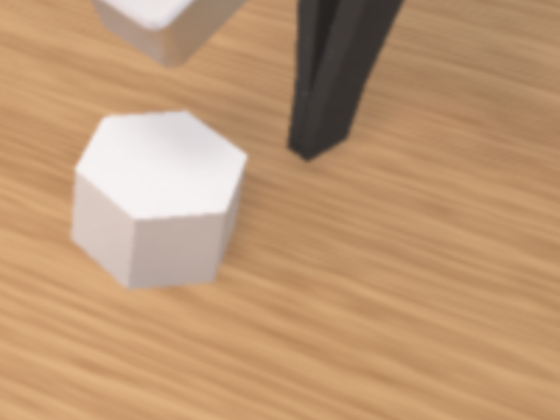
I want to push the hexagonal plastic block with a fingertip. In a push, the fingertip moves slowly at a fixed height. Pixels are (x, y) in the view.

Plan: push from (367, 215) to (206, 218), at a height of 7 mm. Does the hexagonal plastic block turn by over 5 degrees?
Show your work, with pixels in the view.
In the view, it goes mostly left.
The center of mass is at (157, 197). Projected to the push's height, it's at (155, 218).
The push's line passes through the center of mass.
Pushing left, through the center of mass, slides it with almost no turn.
Answer: No
